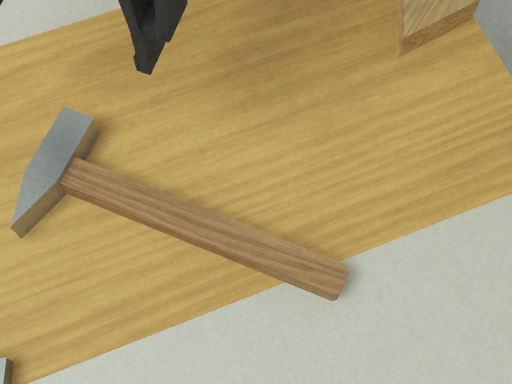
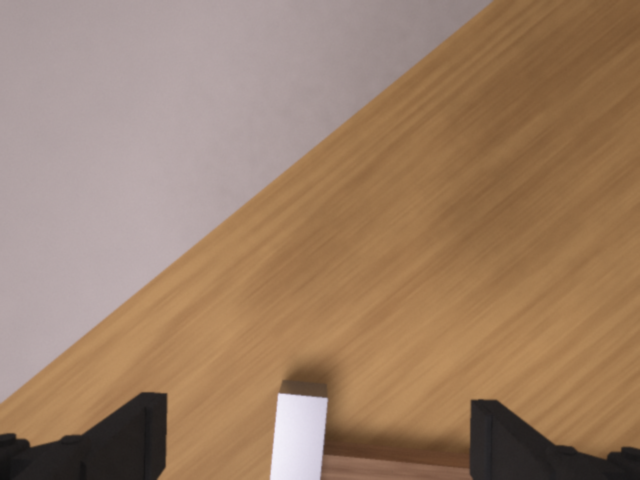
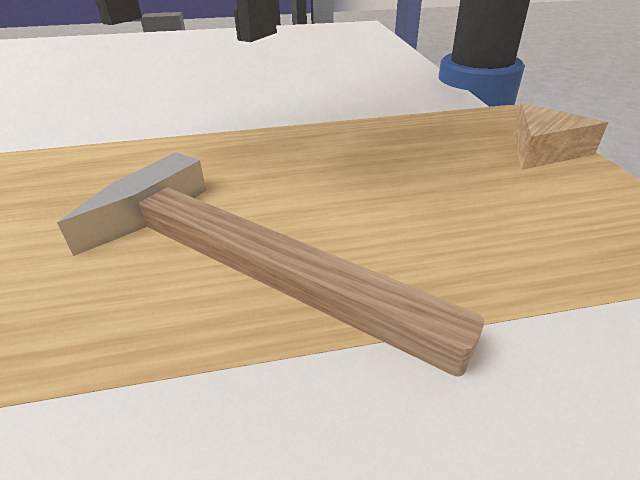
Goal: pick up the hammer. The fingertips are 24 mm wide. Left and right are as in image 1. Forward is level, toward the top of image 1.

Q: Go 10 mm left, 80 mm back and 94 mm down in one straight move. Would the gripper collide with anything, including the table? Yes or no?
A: Yes
